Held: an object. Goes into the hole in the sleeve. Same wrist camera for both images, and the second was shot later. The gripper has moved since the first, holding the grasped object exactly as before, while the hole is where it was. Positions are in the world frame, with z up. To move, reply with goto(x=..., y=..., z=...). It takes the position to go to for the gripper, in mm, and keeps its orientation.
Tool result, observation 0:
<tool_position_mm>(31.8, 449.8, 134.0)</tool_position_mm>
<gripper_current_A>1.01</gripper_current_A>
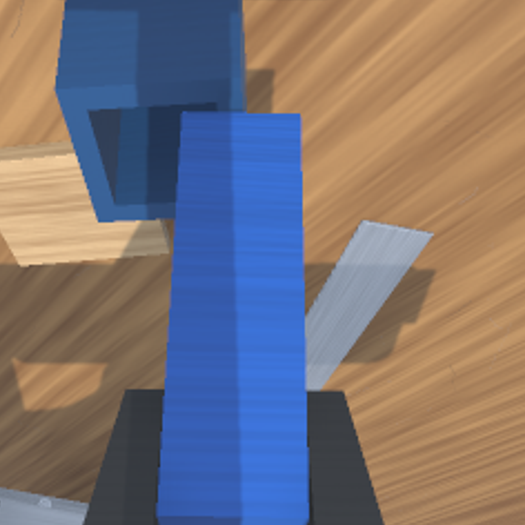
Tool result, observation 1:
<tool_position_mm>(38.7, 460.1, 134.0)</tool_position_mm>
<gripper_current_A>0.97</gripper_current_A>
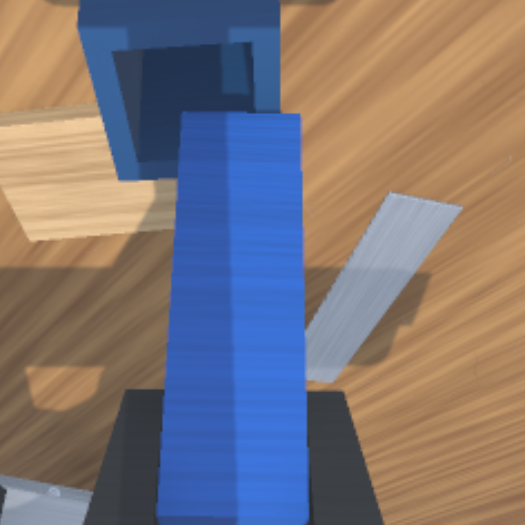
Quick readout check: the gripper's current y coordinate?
460.1 mm
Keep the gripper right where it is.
goto(x=38.7, y=460.1, z=134.0)
